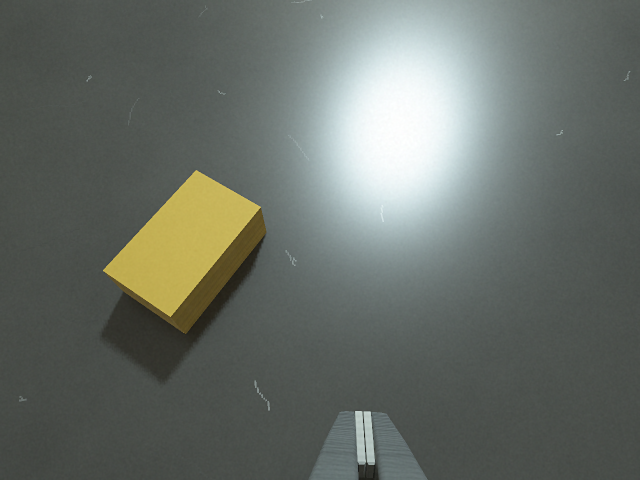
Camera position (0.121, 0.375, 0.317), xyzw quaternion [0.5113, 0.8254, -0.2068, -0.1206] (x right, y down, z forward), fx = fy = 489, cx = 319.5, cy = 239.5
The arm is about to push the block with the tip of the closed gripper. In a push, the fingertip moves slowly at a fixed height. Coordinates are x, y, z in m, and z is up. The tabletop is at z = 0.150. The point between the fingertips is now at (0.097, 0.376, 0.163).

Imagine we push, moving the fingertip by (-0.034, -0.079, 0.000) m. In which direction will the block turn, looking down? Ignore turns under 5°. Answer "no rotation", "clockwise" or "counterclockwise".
counterclockwise

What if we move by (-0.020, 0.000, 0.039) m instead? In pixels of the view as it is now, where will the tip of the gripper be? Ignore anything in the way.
(406, 316)
